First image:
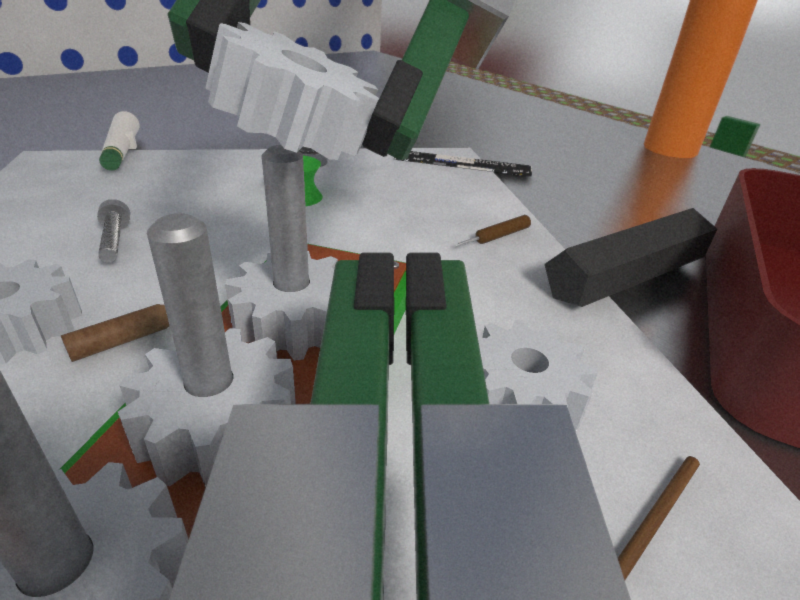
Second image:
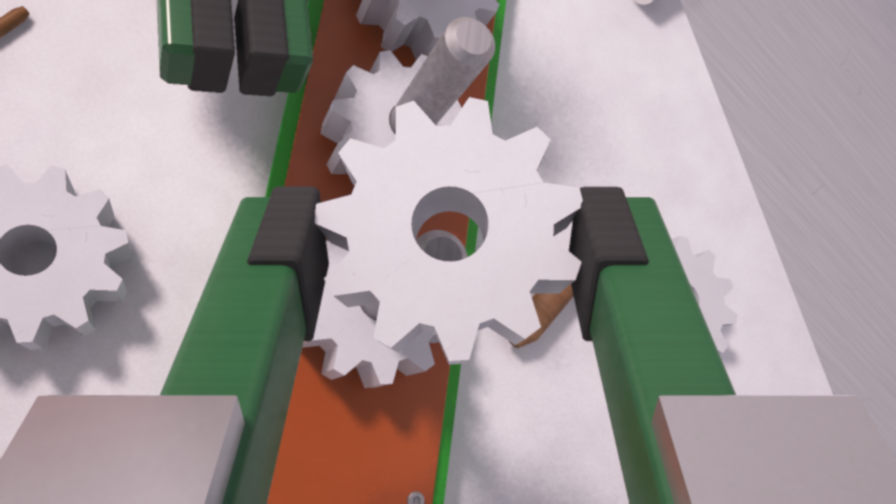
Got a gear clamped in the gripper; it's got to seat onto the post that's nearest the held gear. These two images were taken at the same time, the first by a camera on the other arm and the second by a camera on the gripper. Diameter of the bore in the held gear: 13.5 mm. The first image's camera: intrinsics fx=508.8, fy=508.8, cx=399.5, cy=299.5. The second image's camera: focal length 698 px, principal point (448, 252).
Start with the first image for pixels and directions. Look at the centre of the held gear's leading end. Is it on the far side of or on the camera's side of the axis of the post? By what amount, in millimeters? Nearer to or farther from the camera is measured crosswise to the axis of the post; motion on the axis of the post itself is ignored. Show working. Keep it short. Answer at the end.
The first image: leading end at (286, 119), post at (281, 149)
The second image: leading end at (449, 244), post at (443, 256)
Let g be the gap along the axis, d the offset away from the first image's camera, and s the offset to the right in the first image
s ≈ 2.0 mm
In the first image it looks 8.7 mm out along the axis: 0.95 g + 0.32 d = 8.7
In the second image it looks -1.4 mm across the axis (down is positive): 0.96 d - 0.29 s = -1.4
Solving: g = 9.4 mm, d = -0.9 mm
=> 0.9 mm to the camera's side
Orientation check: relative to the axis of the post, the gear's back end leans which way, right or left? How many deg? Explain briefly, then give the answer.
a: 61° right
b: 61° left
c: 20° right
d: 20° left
Leading end at (286, 119)
10 mm back along its center line: (296, 86)
If it were straight, that would be at (284, 83)
The difference has a component of 12.2 px right
At about 3.51 px/mm, that's 12.2 / 3.51 = 3.5 mm
Its back end leans asin(3.5 / 10) = 20° that way, so its leading end points left
=> c
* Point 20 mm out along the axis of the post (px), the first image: (277, 81)
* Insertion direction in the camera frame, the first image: [-0.06, 0.82, 0.57]
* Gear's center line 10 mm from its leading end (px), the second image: (449, 233)
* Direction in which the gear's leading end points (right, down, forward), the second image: [0.00, 0.19, 0.98]
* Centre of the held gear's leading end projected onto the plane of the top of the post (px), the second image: (433, 255)
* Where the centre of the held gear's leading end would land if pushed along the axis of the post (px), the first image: (288, 150)
